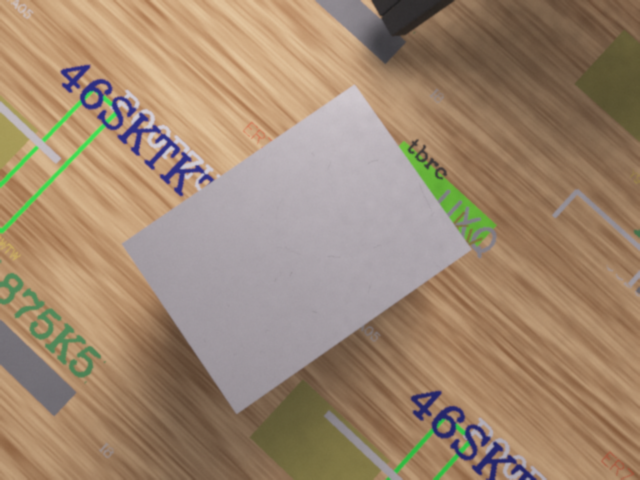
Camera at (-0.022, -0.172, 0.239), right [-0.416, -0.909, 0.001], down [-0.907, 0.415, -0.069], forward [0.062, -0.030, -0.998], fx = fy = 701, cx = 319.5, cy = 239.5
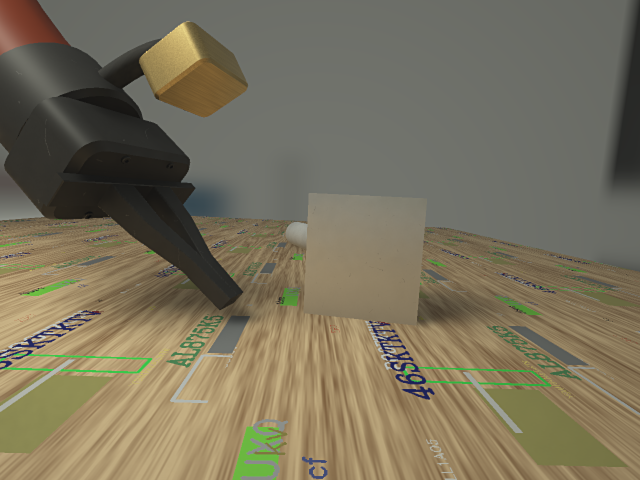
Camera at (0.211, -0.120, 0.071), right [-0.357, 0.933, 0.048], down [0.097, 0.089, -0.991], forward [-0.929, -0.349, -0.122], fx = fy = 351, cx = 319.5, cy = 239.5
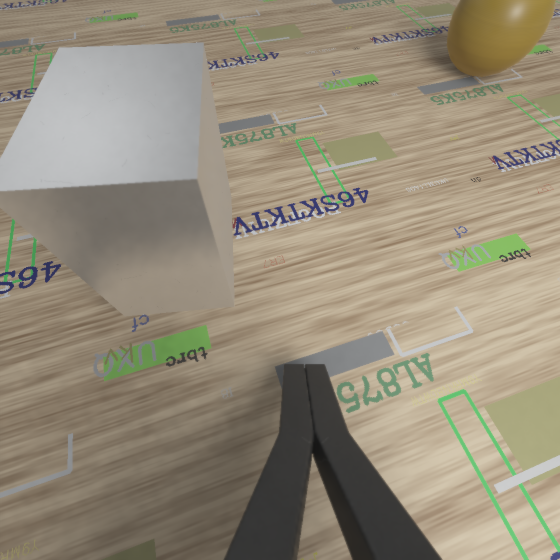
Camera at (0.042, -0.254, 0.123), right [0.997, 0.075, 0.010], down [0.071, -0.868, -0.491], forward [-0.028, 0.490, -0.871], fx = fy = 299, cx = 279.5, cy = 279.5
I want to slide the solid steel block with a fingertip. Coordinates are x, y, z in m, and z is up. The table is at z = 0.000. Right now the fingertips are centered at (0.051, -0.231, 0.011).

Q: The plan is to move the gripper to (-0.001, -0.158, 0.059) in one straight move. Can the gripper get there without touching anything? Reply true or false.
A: false

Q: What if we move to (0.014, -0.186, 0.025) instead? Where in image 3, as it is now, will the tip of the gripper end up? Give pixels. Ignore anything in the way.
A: (219, 247)

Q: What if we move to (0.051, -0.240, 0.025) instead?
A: (306, 397)
